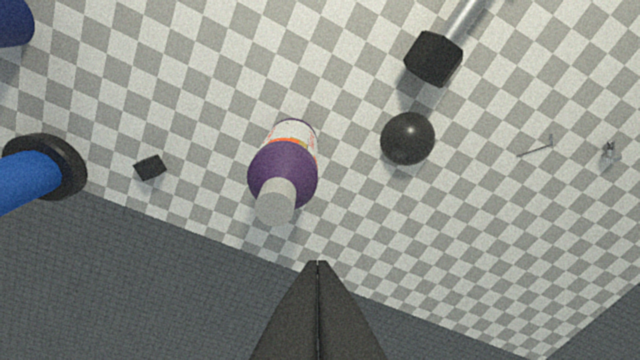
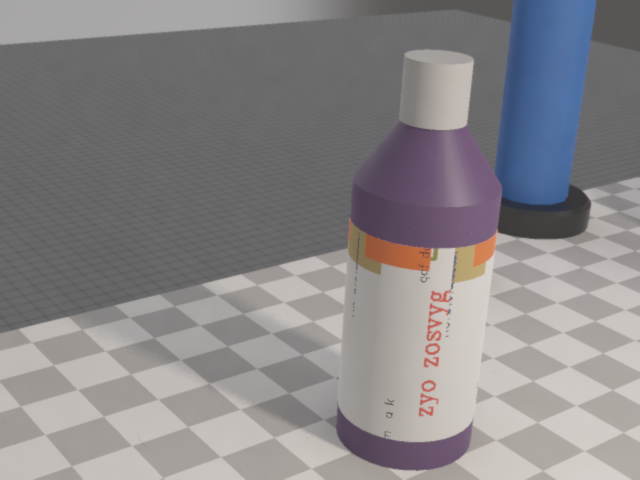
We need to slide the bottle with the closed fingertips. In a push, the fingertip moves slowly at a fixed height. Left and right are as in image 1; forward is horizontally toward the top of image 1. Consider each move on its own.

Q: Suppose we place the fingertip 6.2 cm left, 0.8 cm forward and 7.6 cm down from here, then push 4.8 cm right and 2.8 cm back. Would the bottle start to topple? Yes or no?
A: Yes

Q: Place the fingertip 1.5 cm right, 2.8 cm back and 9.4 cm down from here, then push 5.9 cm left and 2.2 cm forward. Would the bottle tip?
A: Yes
